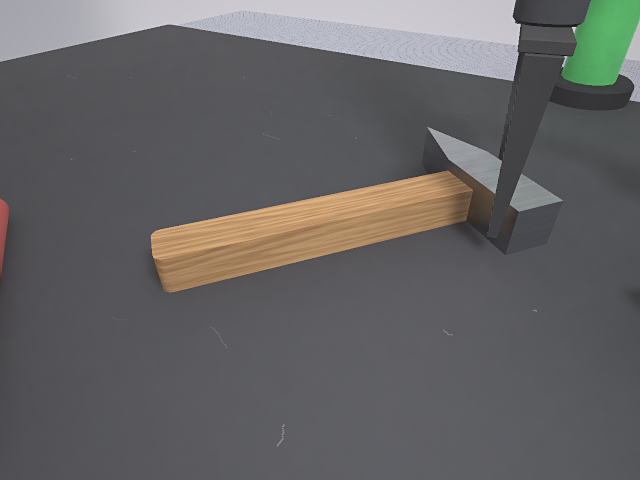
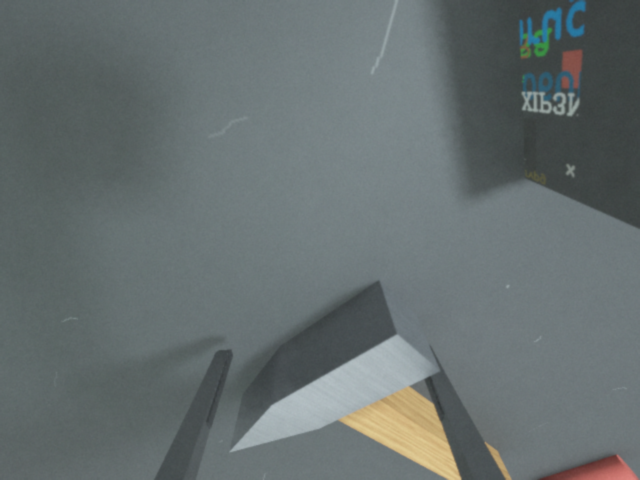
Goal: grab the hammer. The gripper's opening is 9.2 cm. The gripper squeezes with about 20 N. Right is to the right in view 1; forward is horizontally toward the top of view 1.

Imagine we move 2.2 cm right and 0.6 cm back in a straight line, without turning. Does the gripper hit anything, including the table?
Yes
